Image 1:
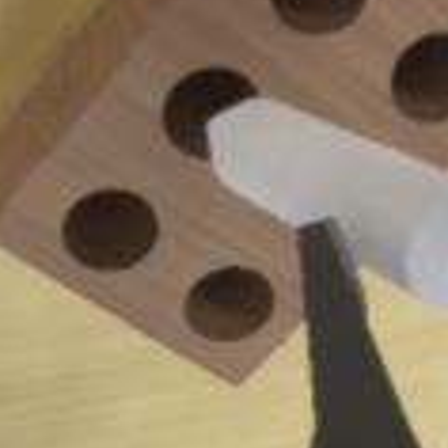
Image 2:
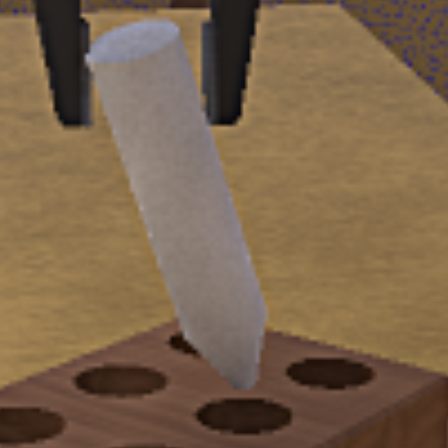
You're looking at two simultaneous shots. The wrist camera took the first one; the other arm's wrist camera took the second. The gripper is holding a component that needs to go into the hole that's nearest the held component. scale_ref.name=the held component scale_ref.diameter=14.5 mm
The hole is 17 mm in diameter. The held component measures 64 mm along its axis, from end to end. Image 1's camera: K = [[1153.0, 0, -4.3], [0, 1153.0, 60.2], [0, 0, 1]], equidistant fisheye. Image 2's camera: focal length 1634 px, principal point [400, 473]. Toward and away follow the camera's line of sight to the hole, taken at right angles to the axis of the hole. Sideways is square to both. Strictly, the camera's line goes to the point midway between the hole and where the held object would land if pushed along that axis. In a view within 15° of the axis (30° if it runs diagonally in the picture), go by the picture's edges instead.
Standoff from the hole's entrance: 6 mm

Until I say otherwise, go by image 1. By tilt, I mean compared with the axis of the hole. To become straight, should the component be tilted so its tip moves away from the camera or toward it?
It should be tilted so its tip moves toward the camera.

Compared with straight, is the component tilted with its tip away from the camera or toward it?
It's tilted with its tip away from the camera.
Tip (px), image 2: [245, 384]

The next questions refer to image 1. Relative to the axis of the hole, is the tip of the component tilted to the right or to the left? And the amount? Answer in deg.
Left, 20 deg

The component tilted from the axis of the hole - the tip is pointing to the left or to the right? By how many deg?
Left, 20 deg
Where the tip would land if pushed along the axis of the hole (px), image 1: [212, 111]
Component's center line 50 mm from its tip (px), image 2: [159, 123]

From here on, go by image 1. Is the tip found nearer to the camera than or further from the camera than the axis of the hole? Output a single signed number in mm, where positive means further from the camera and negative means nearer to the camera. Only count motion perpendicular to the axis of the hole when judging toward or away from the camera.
-1

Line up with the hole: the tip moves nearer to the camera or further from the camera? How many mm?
Further, 1 mm
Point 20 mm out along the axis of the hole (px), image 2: [245, 305]
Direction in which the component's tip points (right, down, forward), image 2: [0.21, 0.77, 0.60]
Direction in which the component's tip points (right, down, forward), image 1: [-0.26, -0.16, 0.95]
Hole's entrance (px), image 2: [244, 415]
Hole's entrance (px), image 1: [212, 113]
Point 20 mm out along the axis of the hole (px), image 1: [232, 172]
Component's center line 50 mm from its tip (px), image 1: [393, 215]
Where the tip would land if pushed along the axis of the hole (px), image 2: [245, 416]
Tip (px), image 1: [217, 127]
